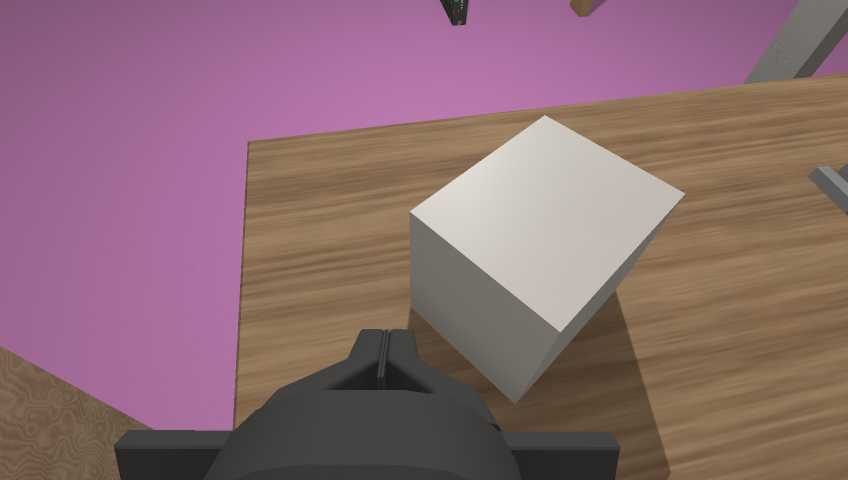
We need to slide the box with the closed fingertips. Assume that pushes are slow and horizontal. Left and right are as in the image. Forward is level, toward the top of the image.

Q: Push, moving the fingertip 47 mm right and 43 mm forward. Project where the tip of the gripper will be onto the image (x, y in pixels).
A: (502, 259)

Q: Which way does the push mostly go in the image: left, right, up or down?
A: right

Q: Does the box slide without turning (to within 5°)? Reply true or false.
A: true
